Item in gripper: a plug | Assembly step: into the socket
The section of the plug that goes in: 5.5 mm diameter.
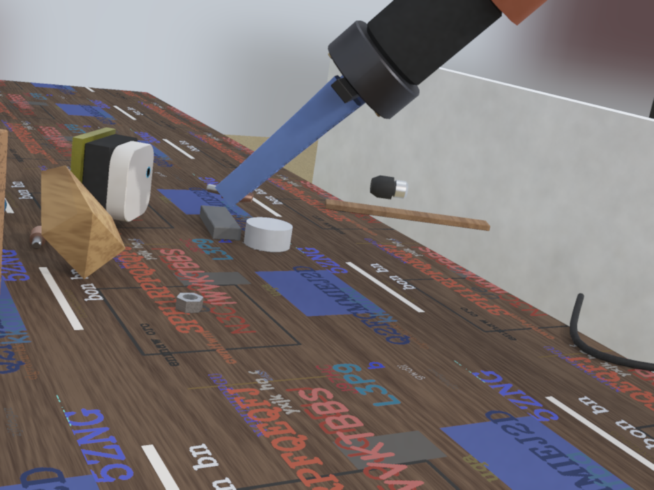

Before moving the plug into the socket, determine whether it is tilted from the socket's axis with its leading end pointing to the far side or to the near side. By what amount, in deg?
2.8° to the near side
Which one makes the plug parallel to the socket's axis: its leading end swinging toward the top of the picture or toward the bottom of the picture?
down
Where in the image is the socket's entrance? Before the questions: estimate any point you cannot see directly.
[148, 172]
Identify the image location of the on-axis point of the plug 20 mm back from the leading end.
[236, 194]
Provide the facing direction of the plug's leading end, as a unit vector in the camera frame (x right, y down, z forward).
[-0.97, -0.23, 0.07]
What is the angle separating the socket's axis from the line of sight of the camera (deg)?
70.8
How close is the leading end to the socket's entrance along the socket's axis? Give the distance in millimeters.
42 mm
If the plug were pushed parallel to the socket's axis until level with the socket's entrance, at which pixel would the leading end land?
[147, 176]
